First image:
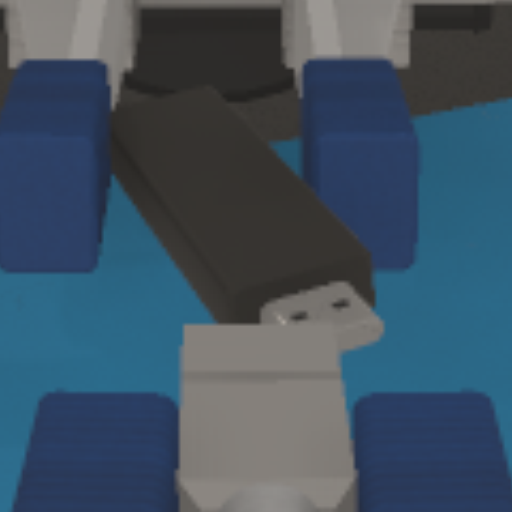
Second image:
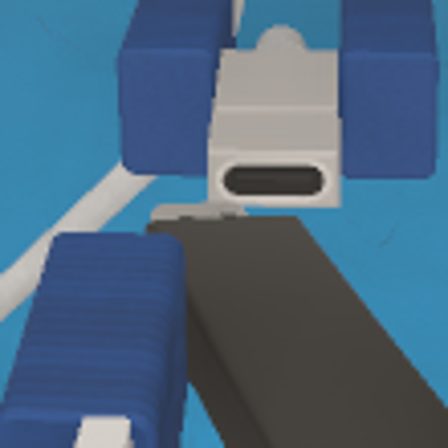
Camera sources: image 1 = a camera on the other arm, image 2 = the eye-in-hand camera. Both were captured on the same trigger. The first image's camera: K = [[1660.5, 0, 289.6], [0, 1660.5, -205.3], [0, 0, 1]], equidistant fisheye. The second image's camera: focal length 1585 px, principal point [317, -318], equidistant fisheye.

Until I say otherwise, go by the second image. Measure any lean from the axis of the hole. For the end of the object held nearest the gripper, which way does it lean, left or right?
right
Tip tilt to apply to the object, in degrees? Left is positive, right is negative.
-18.8°
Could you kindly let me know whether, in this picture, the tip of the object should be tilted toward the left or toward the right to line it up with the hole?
The tip should be tilted toward the right.
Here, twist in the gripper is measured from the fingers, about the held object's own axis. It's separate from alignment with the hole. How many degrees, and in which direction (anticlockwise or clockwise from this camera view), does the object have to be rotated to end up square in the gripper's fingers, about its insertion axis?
6.2°, anticlockwise
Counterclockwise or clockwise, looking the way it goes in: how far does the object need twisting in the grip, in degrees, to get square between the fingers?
counterclockwise, 6.2 degrees
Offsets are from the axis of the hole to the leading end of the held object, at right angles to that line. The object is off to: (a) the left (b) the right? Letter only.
a
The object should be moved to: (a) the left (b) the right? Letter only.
b
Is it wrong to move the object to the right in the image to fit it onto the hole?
No
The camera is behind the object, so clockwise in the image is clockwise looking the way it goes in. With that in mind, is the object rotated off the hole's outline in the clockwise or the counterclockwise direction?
It's rotated off in the clockwise direction.
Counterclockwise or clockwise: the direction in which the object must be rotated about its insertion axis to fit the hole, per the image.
counterclockwise
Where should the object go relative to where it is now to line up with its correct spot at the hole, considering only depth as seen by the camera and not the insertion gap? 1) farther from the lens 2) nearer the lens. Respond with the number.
2
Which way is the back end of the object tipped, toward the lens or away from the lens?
Toward the lens
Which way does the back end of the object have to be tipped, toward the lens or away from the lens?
Away from the lens
